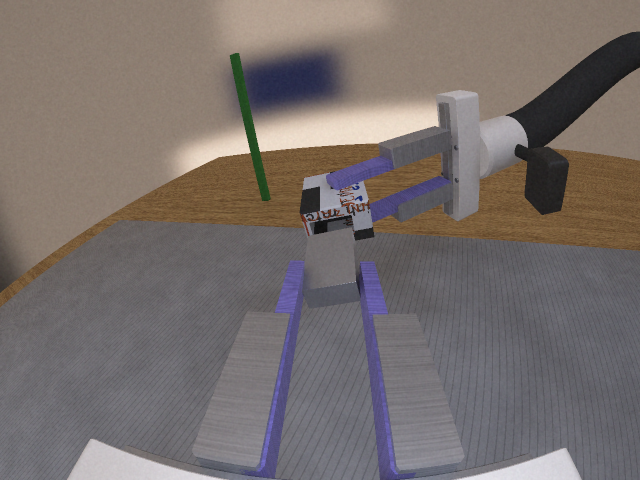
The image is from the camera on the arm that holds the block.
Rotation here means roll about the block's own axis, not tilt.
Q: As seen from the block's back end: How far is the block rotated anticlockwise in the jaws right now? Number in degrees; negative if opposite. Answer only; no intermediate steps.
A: 14
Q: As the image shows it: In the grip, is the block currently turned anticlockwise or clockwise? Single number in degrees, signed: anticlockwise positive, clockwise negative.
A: 14
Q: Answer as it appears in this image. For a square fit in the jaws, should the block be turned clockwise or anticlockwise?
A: Clockwise
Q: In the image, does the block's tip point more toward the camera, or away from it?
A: Away
